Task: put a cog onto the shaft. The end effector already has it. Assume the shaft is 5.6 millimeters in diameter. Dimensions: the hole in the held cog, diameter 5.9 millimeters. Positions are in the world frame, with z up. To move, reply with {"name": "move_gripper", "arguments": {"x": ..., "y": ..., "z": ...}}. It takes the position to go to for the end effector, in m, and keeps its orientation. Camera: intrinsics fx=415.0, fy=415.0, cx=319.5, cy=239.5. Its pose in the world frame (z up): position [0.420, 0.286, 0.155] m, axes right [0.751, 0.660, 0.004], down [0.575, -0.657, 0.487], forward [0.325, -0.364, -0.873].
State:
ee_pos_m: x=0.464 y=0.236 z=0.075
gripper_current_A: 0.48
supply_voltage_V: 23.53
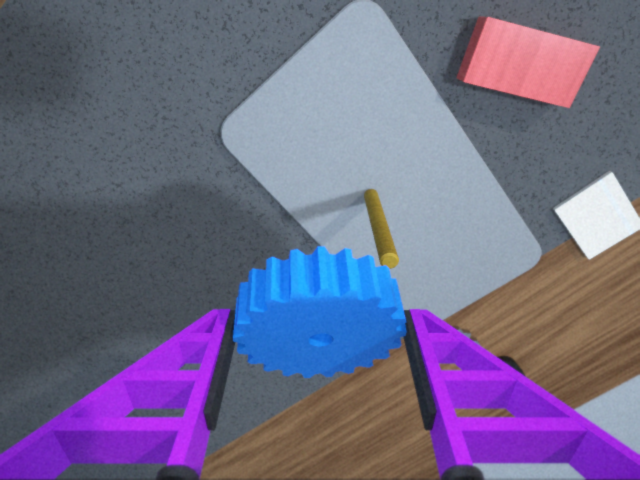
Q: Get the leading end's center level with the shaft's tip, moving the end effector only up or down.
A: {"name": "move_gripper", "arguments": {"x": 0.464, "y": 0.236, "z": 0.057}}

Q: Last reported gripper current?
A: 0.48 A

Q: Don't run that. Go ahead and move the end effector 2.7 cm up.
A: {"name": "move_gripper", "arguments": {"x": 0.464, "y": 0.236, "z": 0.102}}
